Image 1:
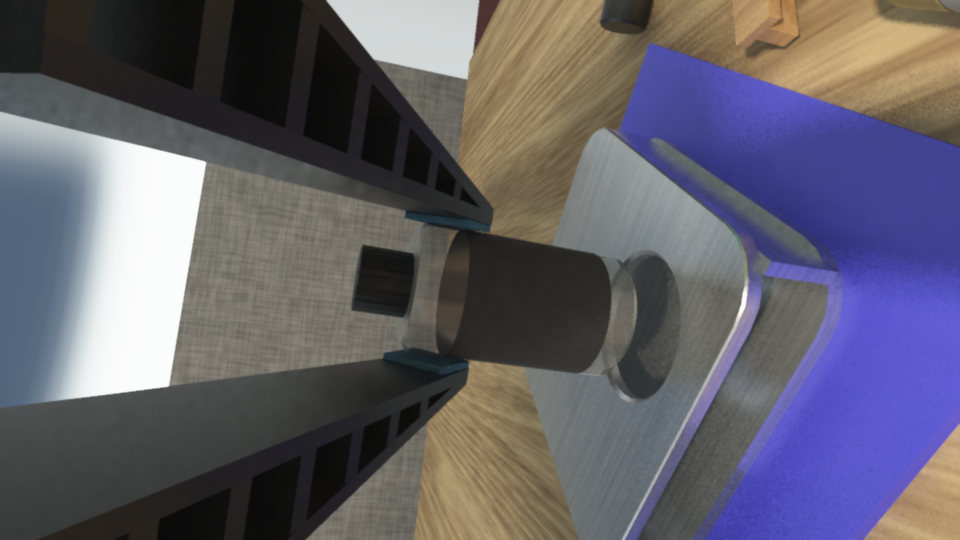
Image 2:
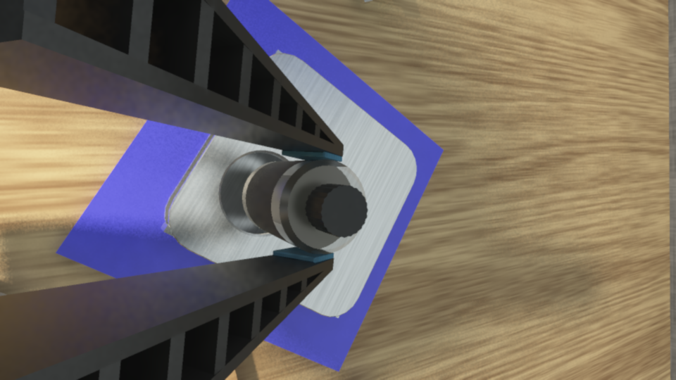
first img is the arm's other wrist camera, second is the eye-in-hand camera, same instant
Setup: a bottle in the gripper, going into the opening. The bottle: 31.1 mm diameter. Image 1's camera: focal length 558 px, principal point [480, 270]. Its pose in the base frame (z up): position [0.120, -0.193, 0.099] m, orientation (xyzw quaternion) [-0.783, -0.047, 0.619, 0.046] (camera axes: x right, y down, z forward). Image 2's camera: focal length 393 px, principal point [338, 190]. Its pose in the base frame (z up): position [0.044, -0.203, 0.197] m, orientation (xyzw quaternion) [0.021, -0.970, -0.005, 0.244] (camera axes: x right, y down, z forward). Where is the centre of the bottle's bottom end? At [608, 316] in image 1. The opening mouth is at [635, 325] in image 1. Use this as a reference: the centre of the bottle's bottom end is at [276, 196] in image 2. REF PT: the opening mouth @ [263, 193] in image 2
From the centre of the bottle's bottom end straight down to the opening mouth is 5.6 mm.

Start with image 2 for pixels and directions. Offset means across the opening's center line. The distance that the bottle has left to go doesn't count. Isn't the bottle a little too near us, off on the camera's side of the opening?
No
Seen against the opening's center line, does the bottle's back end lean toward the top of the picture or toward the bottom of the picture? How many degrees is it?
1.9 degrees down
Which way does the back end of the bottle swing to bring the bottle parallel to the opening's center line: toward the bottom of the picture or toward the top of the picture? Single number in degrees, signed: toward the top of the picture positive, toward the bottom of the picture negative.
1.9
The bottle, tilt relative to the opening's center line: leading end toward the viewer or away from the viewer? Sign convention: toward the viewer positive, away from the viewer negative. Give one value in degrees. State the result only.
-1.3
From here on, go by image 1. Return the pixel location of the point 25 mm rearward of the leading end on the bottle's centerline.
[519, 302]
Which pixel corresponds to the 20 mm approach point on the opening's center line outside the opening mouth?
[563, 316]
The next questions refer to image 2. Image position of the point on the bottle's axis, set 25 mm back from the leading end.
[296, 201]
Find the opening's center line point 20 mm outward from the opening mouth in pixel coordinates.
[278, 194]
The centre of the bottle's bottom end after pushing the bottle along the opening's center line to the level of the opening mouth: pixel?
[272, 196]
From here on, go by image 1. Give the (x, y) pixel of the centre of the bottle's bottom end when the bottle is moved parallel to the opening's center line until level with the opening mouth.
[628, 319]
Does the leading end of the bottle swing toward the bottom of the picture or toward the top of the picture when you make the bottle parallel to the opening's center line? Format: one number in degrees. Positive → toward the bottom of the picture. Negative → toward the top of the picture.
-1.8
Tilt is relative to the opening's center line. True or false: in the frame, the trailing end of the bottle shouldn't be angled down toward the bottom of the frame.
False
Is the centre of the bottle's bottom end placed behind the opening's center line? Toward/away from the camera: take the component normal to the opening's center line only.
yes
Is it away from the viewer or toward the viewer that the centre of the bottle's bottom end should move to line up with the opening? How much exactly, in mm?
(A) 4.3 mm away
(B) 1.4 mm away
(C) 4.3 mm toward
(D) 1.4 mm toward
C
